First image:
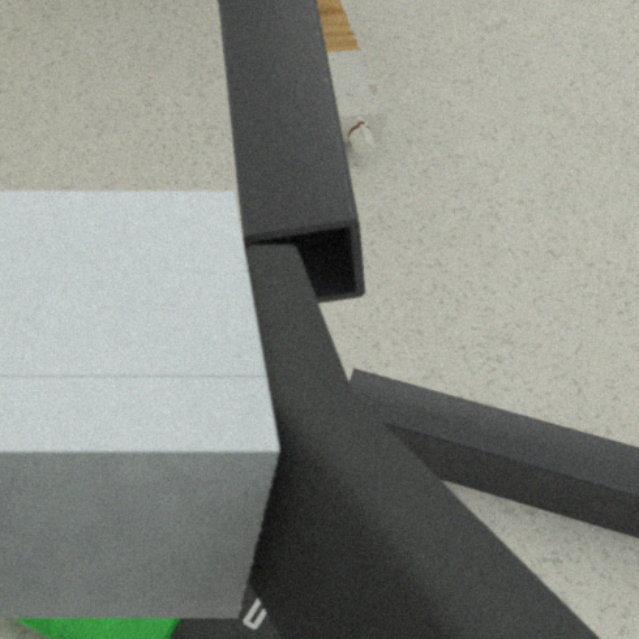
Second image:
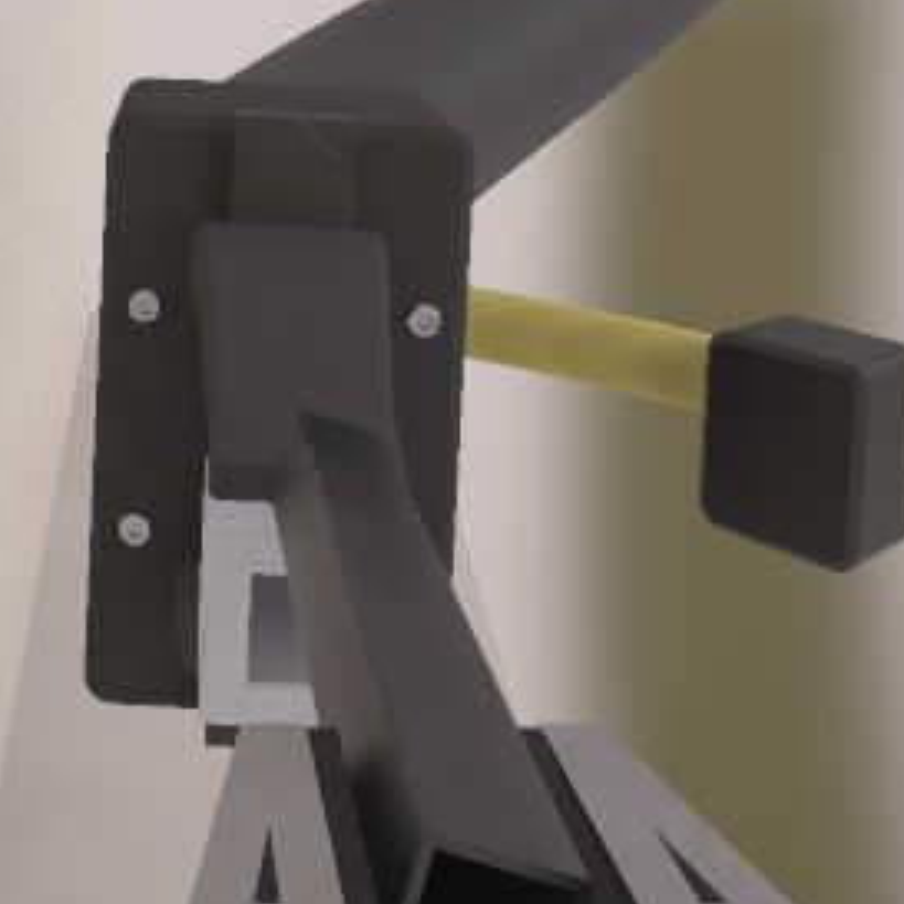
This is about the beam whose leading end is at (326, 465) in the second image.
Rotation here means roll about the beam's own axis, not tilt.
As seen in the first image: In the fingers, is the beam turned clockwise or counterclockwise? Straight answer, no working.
counterclockwise
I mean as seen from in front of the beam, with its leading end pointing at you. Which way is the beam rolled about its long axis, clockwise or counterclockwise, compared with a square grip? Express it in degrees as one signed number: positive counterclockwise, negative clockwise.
17
